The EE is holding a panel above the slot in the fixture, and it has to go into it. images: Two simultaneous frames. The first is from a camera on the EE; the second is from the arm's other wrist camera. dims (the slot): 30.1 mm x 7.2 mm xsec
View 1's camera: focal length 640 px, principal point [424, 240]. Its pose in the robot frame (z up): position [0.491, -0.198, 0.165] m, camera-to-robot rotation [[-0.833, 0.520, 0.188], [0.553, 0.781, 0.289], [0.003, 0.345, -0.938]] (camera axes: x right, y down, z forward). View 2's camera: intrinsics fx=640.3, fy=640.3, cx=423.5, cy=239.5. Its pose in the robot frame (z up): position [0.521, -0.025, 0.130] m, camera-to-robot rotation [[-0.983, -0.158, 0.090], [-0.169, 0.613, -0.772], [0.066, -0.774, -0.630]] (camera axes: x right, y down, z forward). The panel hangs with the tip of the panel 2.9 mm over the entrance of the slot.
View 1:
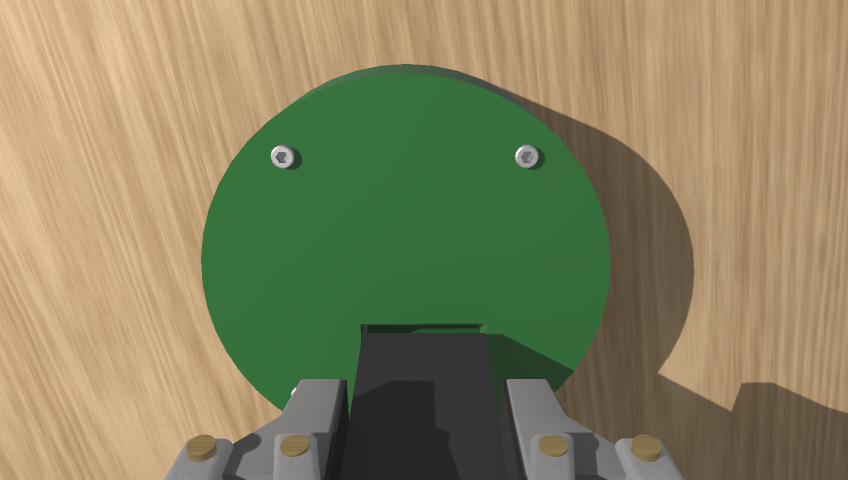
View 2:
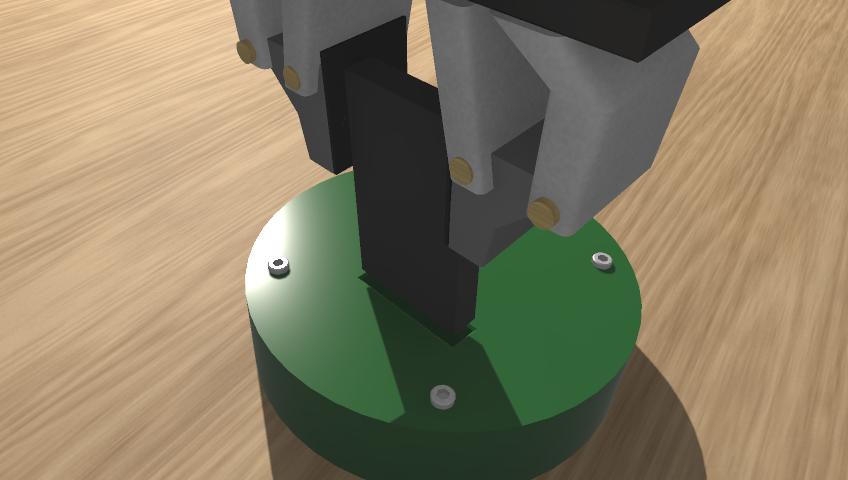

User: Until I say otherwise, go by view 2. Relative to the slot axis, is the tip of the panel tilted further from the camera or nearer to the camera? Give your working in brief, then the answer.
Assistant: If it were straight, the panel would be seen about 46° from end-on
It's seen about 42° from end-on
Its back end leans 46 - 42 = 4° nearer to the camera, so its tip points further from the camera
So: Further

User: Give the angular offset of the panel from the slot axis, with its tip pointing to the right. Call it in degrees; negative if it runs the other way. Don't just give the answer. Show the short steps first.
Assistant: Tip at [416, 293]
50 mm back along its center line: [414, 105]
If it were straight, that would be at [432, 97]
The difference has a component of 16.9 px to the left
At about 5.48 px/mm, that's 16.9 / 5.48 = 3.1 mm
Its back end leans asin(3.1 / 50) = 4° that way, so its tip points to the right
So: +4
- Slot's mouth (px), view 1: [423, 338]
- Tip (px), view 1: [424, 344]
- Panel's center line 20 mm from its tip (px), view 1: [424, 397]
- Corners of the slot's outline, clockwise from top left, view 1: [362, 325], [484, 325], [483, 351], [363, 351]
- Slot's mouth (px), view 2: [415, 302]
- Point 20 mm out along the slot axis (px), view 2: [420, 236]
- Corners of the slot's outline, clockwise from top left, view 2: [360, 277], [382, 264], [473, 329], [452, 345]
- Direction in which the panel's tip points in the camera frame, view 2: [0.00, 0.73, 0.68]
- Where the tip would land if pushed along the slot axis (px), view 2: [415, 302]
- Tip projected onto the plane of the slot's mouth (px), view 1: [423, 338]
